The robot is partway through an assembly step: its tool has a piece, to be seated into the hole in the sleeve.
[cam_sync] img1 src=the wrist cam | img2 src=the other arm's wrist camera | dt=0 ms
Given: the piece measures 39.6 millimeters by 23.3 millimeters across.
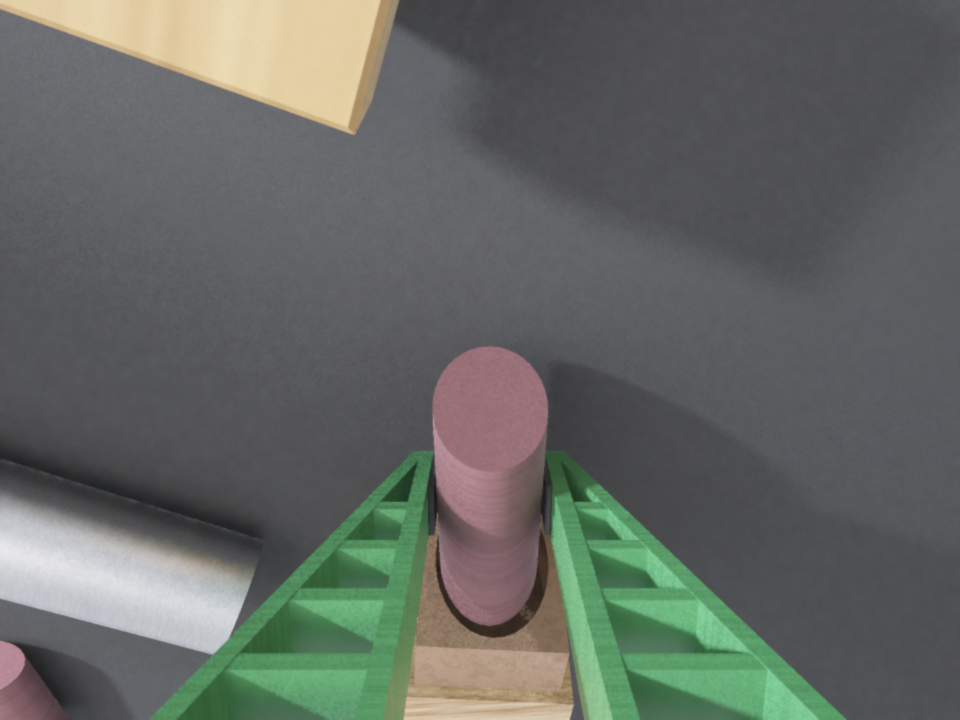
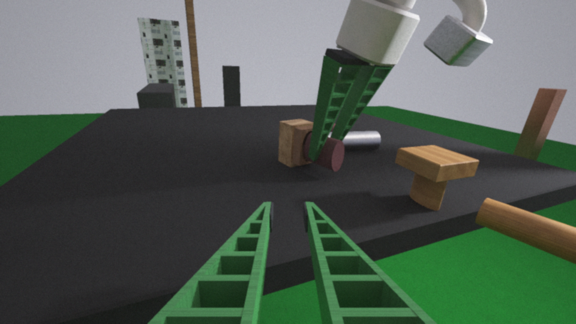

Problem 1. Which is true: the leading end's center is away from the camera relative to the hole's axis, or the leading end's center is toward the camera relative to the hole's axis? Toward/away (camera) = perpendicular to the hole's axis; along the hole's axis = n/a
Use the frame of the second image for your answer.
away
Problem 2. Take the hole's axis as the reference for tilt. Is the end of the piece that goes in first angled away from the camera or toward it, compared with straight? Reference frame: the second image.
toward
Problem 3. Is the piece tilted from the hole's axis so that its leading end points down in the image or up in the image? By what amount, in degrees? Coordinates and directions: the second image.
down, 2°
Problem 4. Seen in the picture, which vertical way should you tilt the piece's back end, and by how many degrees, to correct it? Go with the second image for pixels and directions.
Down, 2°
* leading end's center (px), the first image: [488, 551]
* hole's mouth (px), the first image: [491, 555]
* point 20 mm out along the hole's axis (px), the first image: [499, 497]
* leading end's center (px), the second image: [310, 146]
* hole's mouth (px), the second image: [309, 146]
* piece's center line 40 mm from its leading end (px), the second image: [334, 155]
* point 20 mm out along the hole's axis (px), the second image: [320, 150]
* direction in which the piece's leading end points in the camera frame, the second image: [-0.65, -0.30, 0.70]
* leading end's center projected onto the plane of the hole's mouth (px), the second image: [310, 146]
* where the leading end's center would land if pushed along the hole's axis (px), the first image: [488, 554]
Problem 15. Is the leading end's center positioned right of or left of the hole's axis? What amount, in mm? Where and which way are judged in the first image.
left, 1 mm
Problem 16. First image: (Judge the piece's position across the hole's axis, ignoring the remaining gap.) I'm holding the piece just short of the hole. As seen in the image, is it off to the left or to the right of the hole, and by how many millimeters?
To the left, 1 mm
